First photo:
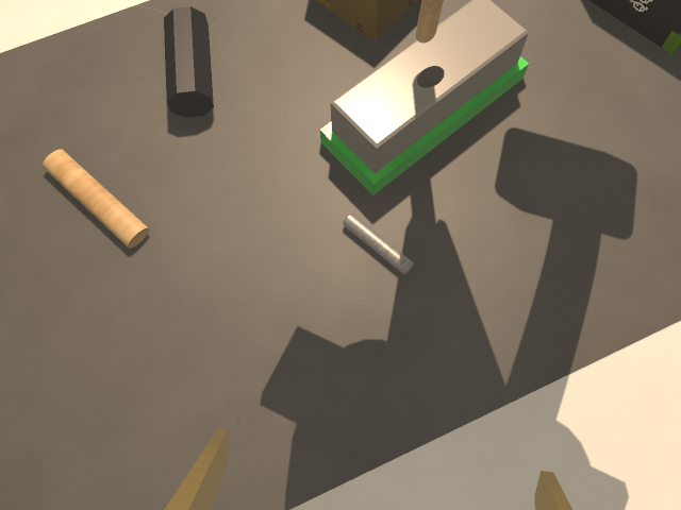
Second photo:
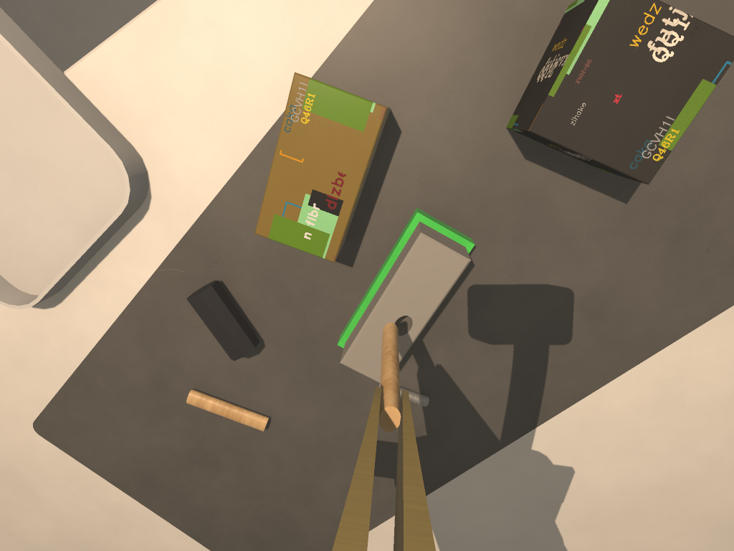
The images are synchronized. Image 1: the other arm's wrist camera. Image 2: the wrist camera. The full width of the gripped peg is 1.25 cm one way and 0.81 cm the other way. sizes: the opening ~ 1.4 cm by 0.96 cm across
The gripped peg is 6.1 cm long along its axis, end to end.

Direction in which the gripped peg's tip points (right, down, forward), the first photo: [-0.02, 0.34, 0.94]
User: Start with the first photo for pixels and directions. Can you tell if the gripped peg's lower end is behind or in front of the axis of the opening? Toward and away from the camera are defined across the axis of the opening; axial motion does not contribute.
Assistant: Behind
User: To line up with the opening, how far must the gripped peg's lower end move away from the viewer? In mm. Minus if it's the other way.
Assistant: -8
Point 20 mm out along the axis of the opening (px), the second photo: [402, 344]
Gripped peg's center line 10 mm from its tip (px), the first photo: [429, 15]
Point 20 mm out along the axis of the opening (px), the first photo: [436, 47]
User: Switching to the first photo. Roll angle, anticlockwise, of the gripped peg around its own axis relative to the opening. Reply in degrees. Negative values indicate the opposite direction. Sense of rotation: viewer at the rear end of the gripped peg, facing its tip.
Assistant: 23
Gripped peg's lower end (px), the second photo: [390, 332]
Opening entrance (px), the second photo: [402, 325]
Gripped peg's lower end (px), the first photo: [426, 31]
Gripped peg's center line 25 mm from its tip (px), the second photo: [390, 362]
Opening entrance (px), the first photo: [430, 76]
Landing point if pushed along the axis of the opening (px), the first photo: [421, 61]
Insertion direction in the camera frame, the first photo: [0.01, 0.37, 0.93]
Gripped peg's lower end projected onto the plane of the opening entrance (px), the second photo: [391, 315]
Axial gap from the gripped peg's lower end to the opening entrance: 20 mm
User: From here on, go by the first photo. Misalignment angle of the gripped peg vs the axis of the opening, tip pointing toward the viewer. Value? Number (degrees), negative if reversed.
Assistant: -2
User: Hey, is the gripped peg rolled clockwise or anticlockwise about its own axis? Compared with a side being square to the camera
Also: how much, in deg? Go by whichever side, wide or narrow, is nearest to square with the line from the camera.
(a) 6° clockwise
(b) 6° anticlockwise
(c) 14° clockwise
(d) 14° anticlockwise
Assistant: c
